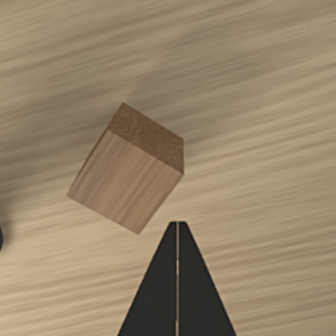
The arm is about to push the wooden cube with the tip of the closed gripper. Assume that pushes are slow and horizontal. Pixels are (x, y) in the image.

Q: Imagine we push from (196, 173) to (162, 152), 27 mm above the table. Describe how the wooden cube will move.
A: It slides, and turns counterclockwise by about 20° (seen from above).
